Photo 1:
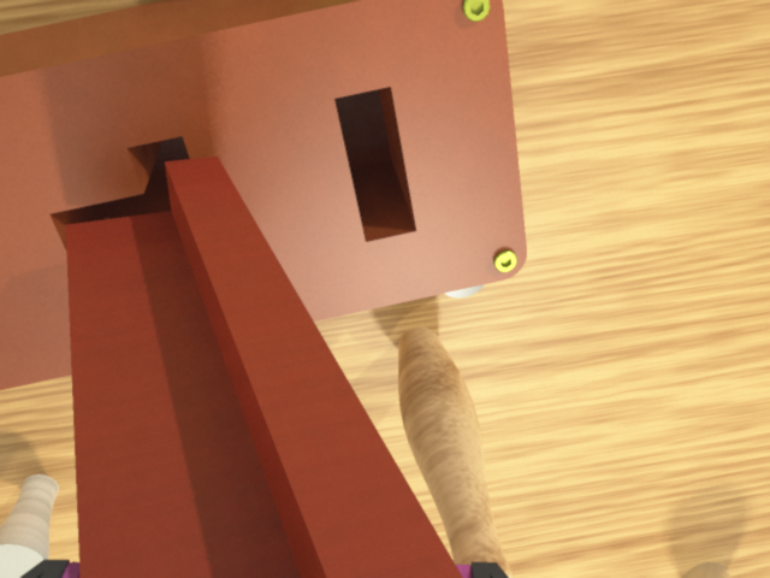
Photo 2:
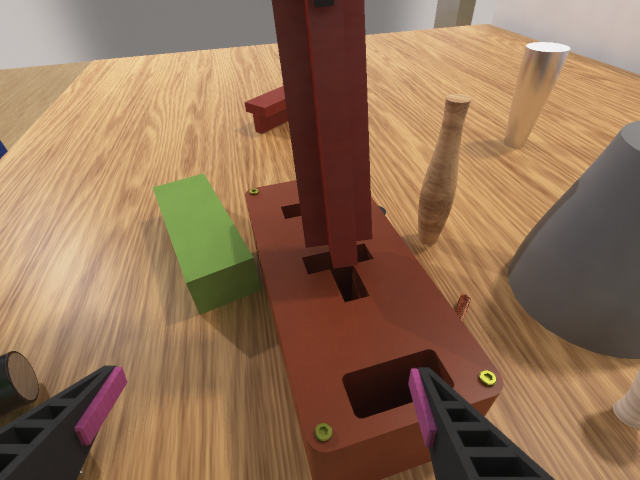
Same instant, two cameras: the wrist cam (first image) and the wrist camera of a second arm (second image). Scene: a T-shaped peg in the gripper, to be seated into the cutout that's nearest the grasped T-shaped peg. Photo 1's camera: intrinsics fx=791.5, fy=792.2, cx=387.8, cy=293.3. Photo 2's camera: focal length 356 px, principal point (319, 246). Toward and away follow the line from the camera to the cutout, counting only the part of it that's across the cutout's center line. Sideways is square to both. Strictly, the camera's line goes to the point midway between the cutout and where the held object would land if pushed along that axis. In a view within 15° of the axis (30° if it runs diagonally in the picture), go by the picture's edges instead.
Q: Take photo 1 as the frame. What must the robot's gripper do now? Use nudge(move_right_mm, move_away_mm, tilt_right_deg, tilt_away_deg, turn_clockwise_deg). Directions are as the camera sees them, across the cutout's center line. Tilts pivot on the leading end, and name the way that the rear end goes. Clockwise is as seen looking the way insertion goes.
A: nudge(-4.1, 3.0, -11, 8, -11)
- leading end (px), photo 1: (149, 236)
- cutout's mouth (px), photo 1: (132, 221)
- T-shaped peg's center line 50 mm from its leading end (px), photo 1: (184, 366)
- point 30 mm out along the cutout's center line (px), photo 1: (107, 293)
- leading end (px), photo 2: (340, 248)
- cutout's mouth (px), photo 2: (344, 273)
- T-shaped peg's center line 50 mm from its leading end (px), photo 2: (330, 129)
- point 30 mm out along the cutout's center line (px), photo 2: (345, 219)
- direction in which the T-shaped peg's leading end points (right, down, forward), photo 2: [0.10, 0.87, 0.48]
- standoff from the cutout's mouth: 10 mm
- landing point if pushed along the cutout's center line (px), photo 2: (340, 265)
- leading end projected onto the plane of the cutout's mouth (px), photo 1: (156, 215)
